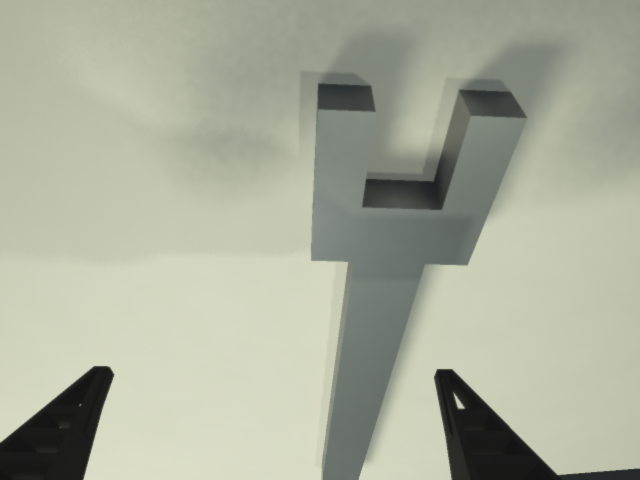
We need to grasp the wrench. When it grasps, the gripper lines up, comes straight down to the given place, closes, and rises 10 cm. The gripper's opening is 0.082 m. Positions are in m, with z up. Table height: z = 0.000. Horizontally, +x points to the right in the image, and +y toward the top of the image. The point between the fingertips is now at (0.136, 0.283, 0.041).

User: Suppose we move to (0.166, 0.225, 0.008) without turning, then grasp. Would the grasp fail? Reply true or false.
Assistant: false
